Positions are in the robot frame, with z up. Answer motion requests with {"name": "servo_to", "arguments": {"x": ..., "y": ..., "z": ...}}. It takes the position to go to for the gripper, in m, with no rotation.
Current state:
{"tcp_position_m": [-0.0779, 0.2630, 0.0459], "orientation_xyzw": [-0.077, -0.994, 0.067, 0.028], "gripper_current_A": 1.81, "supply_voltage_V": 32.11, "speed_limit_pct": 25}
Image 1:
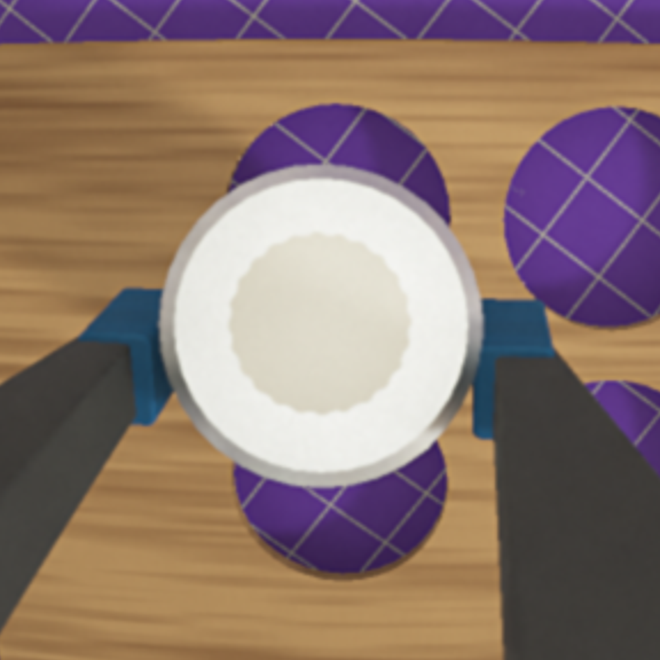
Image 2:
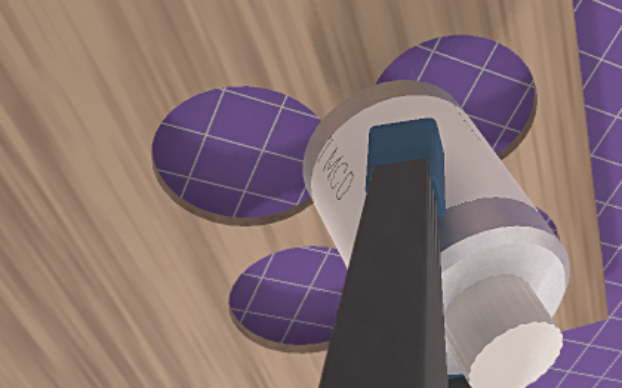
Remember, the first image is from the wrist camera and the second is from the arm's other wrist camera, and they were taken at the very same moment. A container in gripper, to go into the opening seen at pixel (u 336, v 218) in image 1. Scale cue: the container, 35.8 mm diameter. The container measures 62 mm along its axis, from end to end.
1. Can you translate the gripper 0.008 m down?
{"name": "servo_to", "arguments": {"x": -0.0779, "y": 0.2630, "z": 0.0379}}
